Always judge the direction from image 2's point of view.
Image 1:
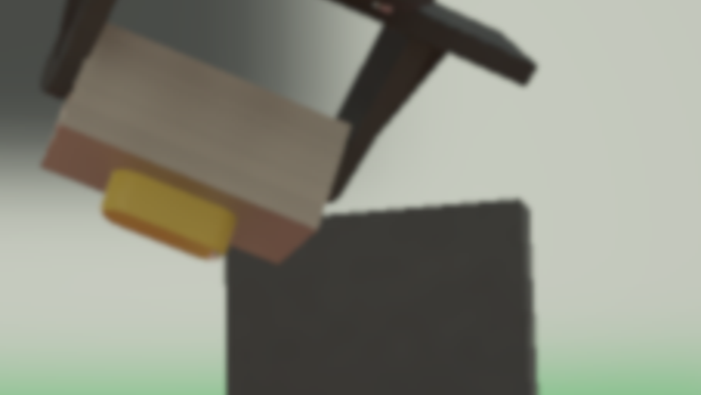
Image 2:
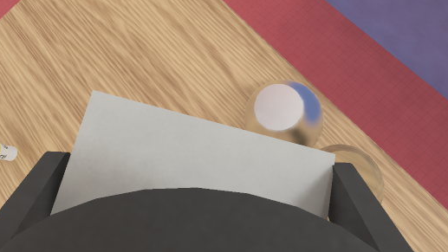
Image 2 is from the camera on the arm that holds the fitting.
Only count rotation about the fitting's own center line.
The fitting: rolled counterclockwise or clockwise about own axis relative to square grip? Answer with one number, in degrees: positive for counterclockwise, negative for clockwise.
-11.7
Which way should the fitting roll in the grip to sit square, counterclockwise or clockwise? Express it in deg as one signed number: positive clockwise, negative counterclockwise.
-11.7
